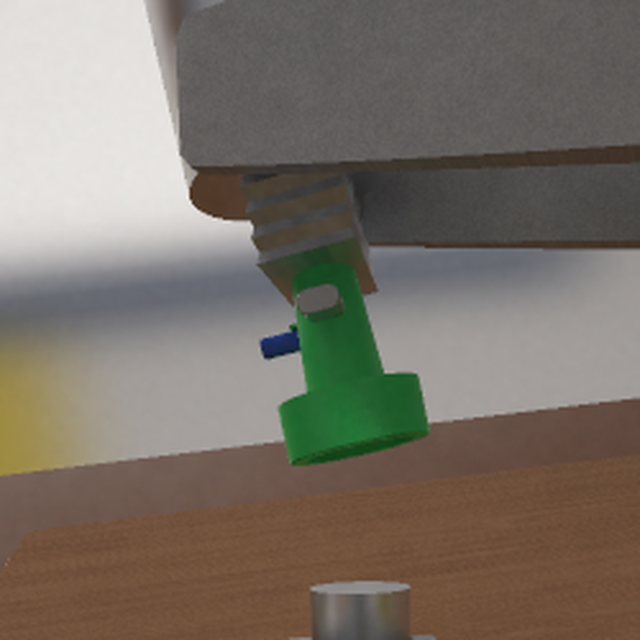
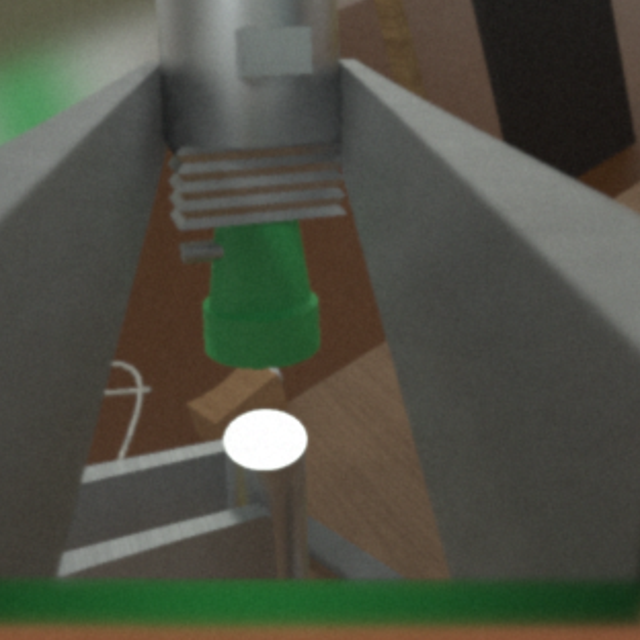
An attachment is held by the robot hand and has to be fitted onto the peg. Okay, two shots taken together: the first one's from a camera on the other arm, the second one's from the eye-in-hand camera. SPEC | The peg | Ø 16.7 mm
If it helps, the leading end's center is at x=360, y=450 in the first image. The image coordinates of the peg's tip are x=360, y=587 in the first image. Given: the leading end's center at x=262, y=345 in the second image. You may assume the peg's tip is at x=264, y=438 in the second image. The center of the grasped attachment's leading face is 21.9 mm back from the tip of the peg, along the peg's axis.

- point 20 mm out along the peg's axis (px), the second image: x=261, y=353
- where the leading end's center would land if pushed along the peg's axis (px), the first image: x=363, y=587
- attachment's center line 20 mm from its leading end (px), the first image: x=332, y=321
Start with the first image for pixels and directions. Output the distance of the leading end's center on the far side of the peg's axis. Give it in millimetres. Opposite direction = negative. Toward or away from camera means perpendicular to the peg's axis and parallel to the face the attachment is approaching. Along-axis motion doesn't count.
0.1
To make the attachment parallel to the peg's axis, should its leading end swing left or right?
left
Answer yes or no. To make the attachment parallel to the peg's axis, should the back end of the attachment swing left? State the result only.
no
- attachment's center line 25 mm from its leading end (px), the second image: x=256, y=221
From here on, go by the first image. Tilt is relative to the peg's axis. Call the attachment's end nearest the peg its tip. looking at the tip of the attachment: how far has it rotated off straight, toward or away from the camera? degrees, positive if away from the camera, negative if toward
-4°
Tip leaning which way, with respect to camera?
Toward the camera.
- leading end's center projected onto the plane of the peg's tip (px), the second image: x=266, y=439
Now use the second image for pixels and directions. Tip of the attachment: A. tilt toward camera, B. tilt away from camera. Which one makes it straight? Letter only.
B
